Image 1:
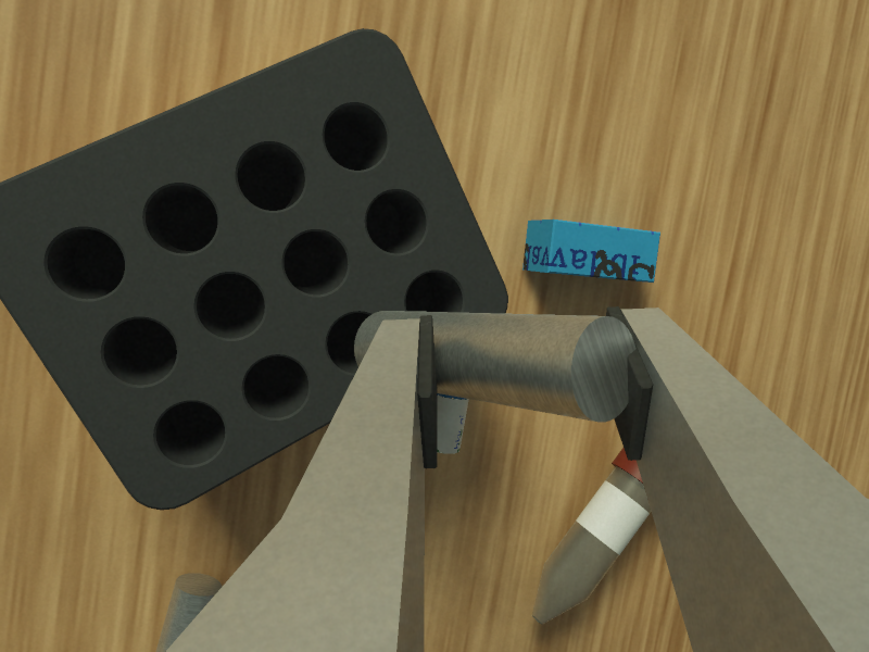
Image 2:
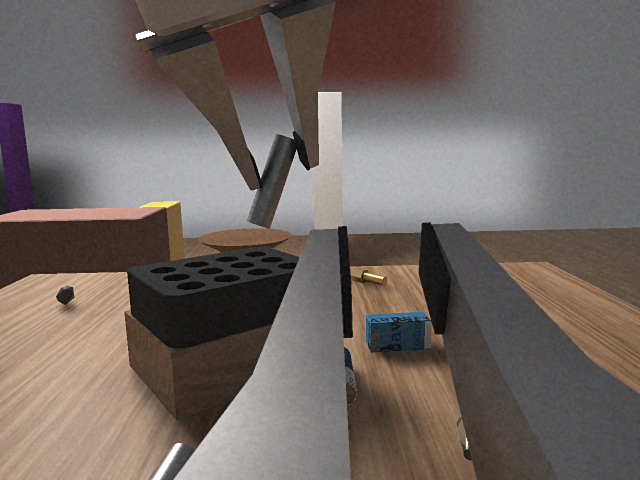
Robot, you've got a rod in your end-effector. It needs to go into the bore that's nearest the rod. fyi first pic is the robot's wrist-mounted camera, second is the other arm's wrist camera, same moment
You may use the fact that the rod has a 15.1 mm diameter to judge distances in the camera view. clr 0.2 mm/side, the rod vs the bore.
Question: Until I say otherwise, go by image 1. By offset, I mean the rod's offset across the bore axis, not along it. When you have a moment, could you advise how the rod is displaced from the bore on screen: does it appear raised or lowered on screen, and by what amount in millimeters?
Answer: Raised, 3.9 mm

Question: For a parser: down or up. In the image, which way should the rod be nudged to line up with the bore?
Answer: down

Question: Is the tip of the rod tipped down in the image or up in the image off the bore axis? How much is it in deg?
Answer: Down, 4°

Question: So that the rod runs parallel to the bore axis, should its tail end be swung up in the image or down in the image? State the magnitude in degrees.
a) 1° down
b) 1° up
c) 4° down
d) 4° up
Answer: c

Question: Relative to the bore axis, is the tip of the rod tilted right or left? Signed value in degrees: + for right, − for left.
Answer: -21

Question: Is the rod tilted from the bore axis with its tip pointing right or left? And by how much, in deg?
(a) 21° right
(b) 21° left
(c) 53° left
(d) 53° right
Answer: b

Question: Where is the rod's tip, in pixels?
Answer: (385, 346)

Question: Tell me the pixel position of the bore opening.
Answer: (358, 343)

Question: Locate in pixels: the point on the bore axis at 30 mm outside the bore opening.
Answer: (385, 365)

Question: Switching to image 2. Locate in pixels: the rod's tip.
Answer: (258, 224)

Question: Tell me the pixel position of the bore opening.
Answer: (260, 271)

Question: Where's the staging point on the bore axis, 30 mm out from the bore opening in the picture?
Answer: (258, 224)

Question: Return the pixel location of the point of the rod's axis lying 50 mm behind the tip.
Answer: (284, 148)

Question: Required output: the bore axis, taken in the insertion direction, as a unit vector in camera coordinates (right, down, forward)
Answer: [0.02, 0.98, 0.19]

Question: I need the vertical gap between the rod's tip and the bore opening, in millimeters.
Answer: 29.0 mm

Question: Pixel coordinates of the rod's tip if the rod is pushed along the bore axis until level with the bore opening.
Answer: (260, 270)

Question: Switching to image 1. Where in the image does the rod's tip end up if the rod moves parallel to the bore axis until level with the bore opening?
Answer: (359, 328)

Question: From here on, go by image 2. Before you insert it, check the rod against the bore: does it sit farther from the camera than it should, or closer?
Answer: Farther

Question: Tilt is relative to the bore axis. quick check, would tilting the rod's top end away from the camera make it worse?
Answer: yes

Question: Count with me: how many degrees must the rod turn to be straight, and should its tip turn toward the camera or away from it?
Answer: 6 degrees, away from the camera.
